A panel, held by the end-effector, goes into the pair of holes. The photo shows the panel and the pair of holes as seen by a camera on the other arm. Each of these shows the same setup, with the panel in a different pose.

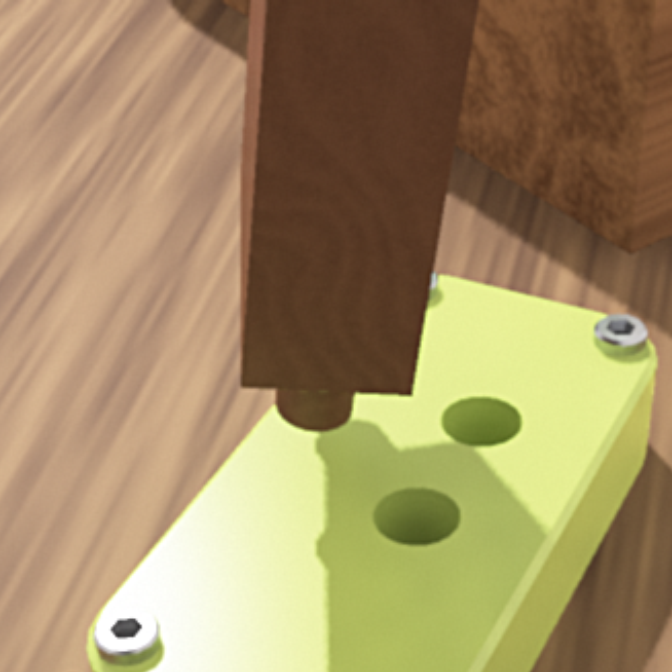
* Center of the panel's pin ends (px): [311, 355]

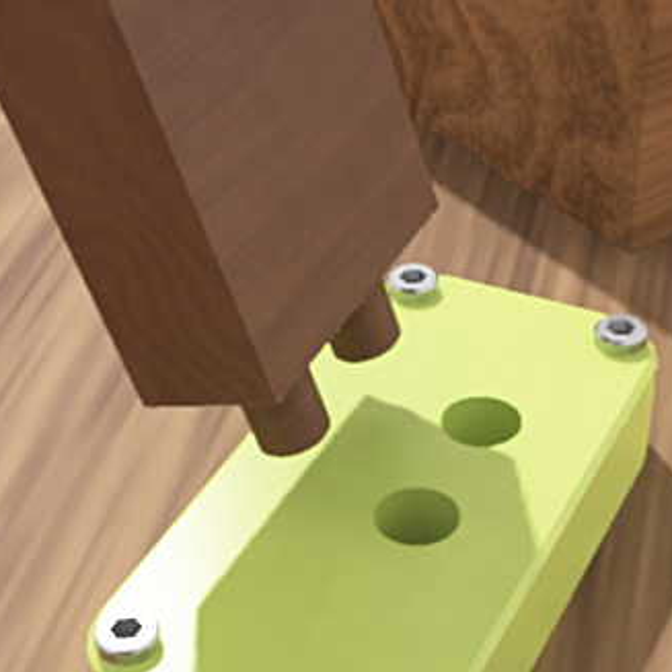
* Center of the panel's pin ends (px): [333, 390]

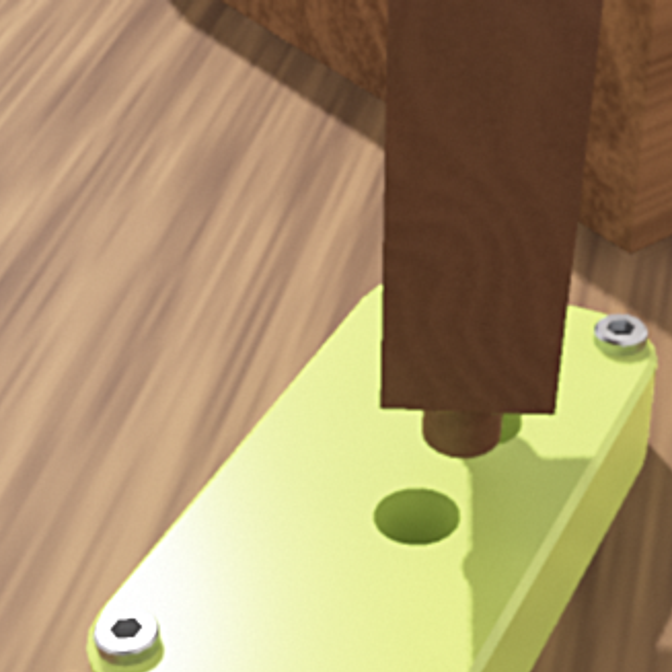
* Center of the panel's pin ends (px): [460, 385]

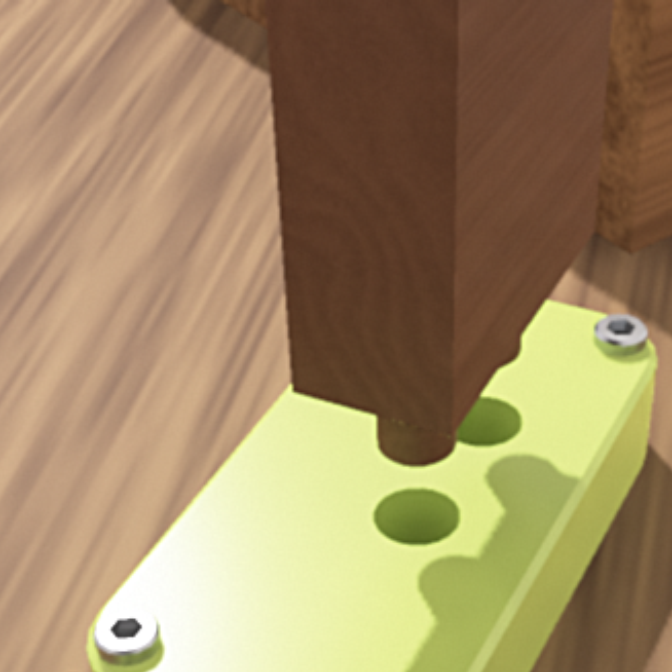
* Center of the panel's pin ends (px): [451, 397]

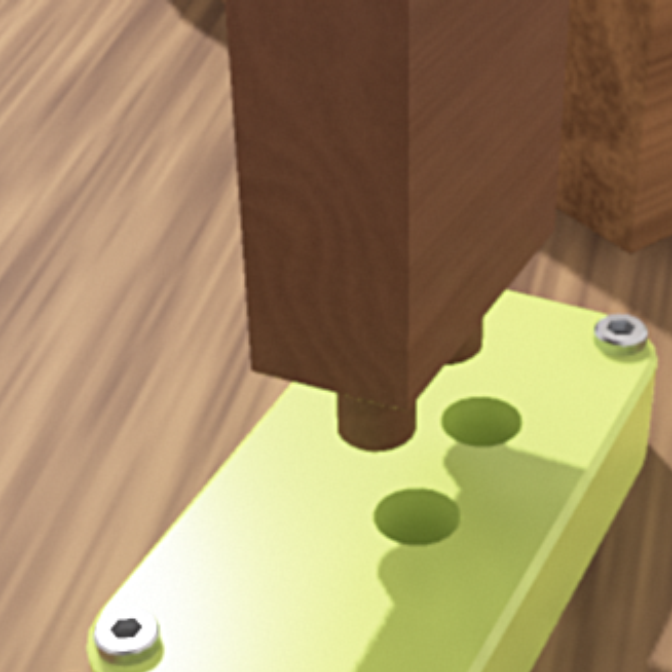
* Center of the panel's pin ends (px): [412, 389]

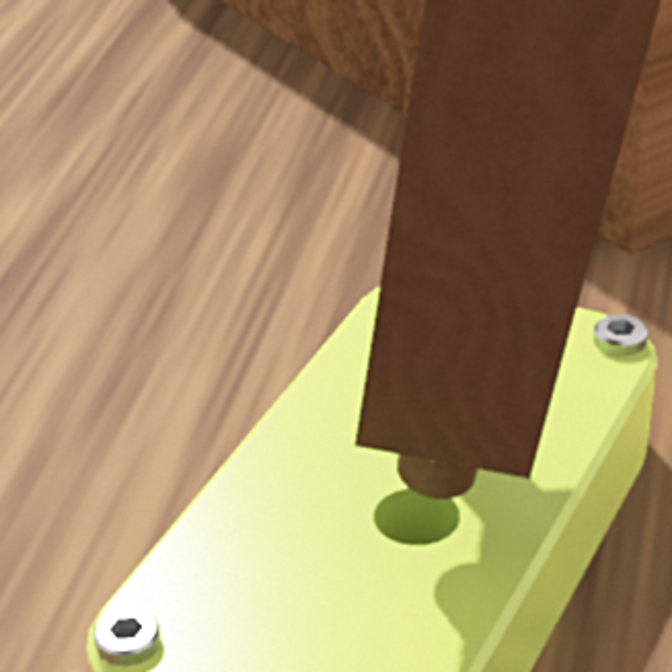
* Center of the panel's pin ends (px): [444, 417]

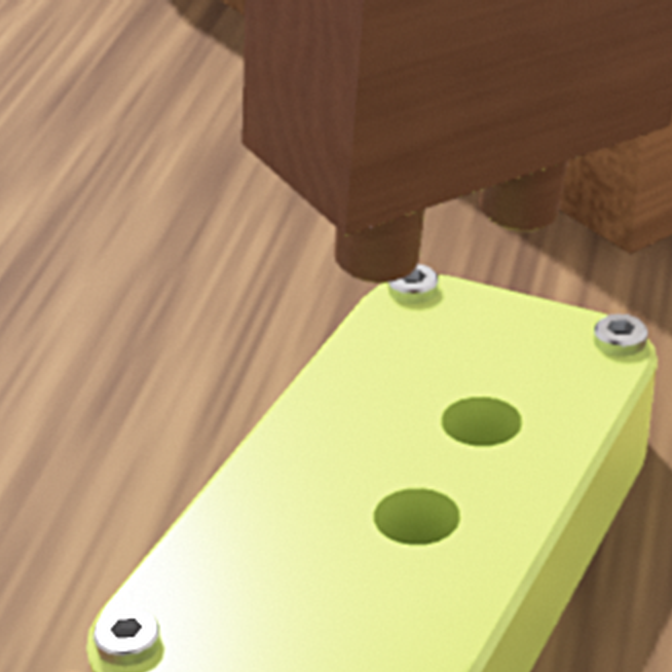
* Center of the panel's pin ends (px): [448, 236]

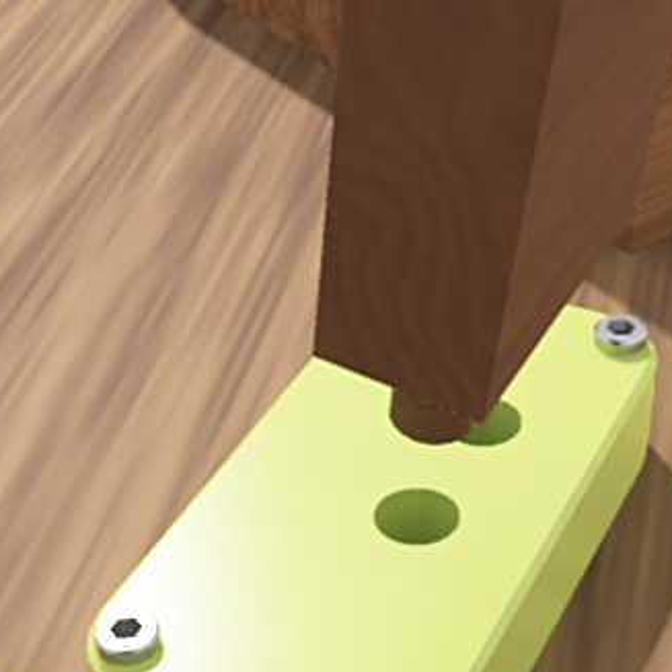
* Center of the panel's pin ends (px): [467, 370]
